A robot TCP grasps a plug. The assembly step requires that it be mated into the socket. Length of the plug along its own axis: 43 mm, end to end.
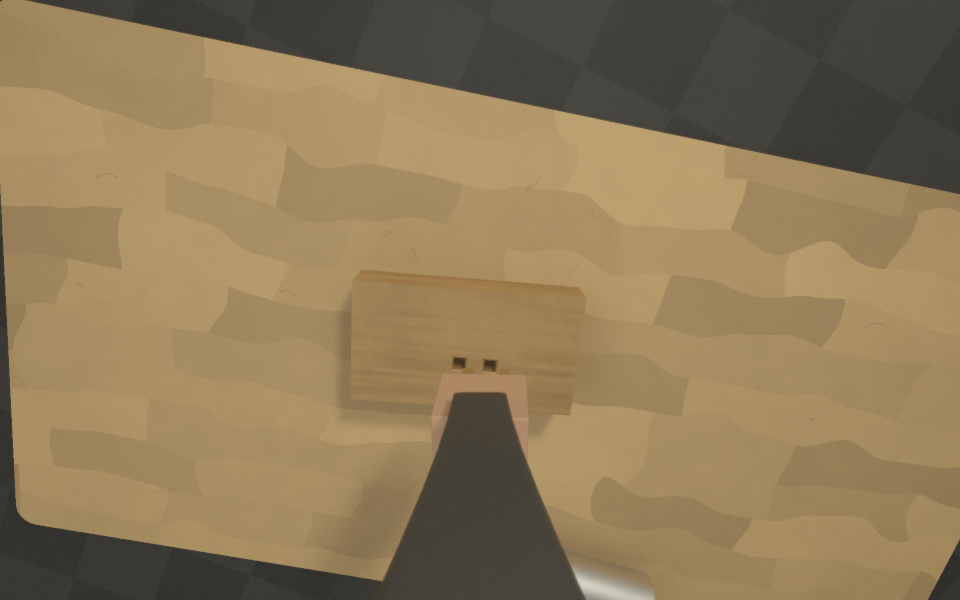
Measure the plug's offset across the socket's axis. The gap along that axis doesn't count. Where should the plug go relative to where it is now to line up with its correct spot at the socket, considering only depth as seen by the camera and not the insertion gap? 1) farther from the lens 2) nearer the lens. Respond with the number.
1

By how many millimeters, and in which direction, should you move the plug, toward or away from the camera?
9.9 mm away from the camera

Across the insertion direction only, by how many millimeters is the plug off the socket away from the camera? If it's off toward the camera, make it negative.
-9.9 mm

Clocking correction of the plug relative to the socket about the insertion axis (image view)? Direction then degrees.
CW 5 deg

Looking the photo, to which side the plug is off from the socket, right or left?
Right
